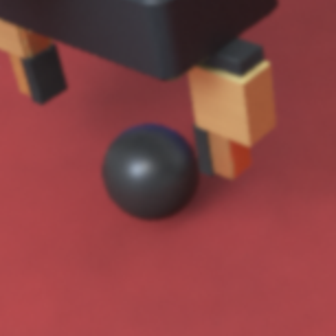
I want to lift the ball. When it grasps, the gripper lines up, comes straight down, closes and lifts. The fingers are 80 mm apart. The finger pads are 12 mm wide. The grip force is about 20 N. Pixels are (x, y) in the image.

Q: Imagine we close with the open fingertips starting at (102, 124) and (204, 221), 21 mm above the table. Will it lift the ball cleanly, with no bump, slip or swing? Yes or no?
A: Yes
